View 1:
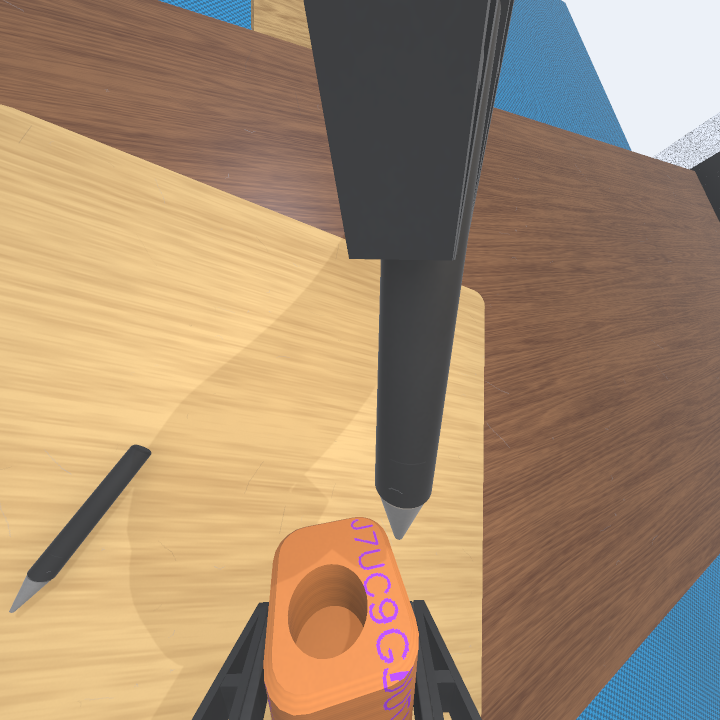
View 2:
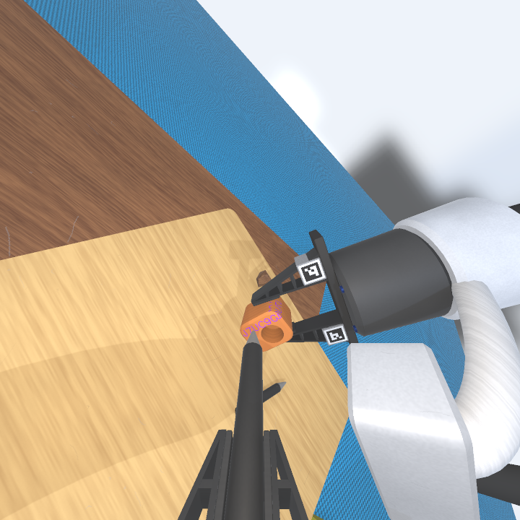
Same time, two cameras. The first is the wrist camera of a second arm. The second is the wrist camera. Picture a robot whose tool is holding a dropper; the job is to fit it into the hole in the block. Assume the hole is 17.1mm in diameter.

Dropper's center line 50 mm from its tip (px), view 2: [249, 411]
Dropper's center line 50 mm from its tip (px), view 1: [416, 321]
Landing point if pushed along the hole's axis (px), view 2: [255, 320]
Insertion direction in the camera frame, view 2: [0.09, -0.37, 0.92]
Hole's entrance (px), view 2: [272, 334]

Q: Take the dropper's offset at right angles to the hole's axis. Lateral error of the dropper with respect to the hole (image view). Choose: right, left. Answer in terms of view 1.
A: Right

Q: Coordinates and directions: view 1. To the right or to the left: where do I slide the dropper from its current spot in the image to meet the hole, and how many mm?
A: To the left, 15.7 mm
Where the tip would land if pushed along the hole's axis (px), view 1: [396, 571]

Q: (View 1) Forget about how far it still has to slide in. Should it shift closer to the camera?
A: Yes

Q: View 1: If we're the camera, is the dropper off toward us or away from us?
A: away from us
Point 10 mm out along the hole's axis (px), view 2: [271, 344]
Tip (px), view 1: [398, 535]
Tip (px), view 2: [253, 331]
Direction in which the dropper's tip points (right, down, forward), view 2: [0.00, -0.33, 0.94]
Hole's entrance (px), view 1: [328, 604]

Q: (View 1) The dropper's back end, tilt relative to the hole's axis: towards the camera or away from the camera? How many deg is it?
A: Towards, 6°

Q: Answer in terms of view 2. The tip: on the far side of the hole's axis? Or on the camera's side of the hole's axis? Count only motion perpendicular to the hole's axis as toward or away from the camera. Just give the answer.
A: Camera's side
